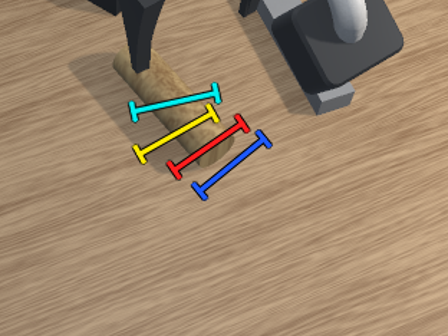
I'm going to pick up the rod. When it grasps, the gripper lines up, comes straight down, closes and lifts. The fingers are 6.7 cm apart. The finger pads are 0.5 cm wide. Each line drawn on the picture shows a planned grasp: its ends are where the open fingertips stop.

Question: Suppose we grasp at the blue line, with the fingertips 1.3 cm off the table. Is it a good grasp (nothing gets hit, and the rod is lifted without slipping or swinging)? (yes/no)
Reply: no
